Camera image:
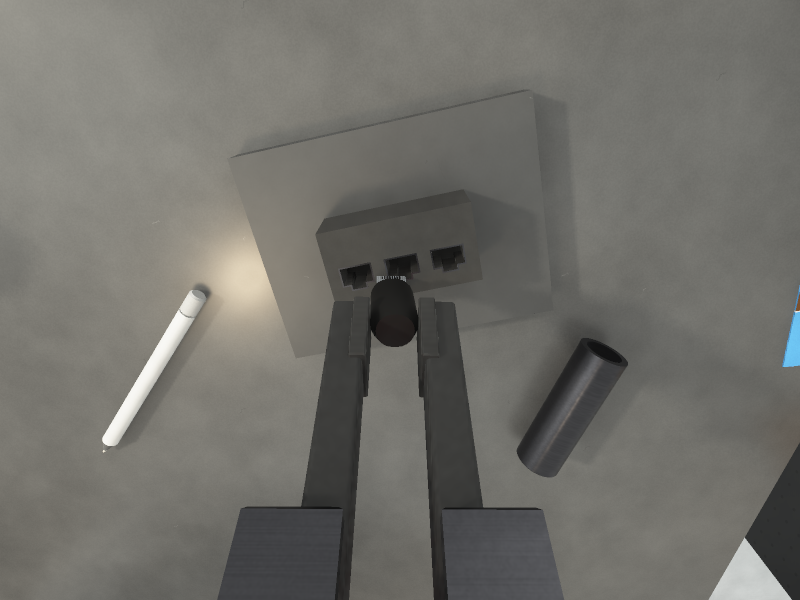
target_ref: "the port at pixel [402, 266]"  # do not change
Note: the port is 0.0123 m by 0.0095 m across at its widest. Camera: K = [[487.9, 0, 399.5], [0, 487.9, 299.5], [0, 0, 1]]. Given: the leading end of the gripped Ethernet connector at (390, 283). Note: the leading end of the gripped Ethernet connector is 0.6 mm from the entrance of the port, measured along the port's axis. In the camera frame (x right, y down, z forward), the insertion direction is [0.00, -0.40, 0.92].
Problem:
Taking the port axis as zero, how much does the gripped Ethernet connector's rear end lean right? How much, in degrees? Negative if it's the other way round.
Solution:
3

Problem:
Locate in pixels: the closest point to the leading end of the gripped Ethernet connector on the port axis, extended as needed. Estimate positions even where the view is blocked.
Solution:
(402, 266)

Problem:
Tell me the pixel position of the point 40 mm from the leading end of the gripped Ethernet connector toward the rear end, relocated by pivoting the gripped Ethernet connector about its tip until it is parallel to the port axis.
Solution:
(388, 328)

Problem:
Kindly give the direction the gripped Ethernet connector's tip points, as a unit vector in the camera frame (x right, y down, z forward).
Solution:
[-0.05, -0.35, 0.93]

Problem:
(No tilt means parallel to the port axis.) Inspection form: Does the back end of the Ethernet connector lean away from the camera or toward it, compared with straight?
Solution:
The back end leans 3° toward the camera.

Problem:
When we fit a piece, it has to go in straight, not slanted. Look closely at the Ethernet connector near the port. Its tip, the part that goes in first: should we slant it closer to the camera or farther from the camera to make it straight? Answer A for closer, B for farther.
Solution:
A

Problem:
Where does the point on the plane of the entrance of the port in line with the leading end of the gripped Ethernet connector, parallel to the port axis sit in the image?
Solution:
(390, 283)

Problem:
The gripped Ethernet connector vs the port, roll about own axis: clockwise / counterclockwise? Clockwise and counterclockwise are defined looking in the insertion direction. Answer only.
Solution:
clockwise

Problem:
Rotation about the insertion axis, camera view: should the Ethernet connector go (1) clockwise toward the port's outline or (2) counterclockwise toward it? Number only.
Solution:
2

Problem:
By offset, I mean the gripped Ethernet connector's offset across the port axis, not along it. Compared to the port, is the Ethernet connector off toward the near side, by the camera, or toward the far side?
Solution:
Toward the far side, 8 mm.

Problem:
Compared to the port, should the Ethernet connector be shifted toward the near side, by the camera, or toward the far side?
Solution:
Toward the near side, 8 mm.
